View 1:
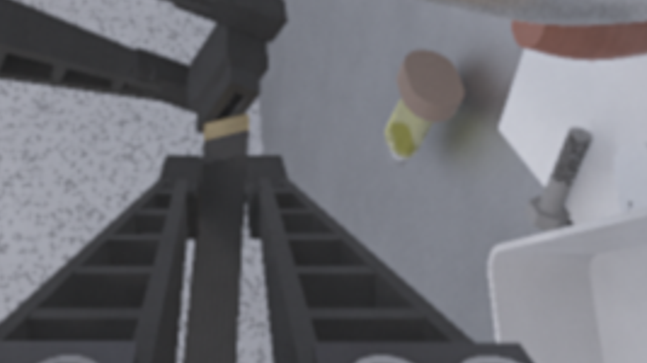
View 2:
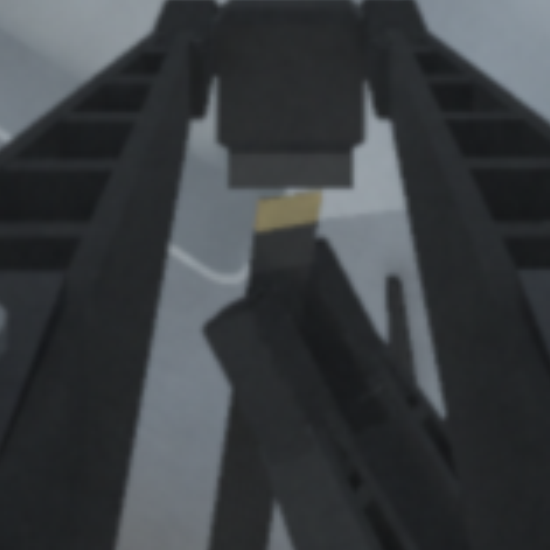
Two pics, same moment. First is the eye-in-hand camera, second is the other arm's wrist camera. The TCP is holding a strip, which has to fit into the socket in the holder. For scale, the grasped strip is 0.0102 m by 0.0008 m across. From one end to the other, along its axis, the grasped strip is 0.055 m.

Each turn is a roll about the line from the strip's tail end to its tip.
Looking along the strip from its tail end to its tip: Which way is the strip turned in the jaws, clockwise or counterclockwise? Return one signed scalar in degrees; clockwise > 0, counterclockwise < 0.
-27
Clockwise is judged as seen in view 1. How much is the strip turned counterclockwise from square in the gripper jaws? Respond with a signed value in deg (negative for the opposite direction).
27
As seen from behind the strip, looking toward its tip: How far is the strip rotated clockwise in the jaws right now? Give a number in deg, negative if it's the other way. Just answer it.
-27
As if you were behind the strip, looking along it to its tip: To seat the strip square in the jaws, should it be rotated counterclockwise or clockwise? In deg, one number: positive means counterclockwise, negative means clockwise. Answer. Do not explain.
-27
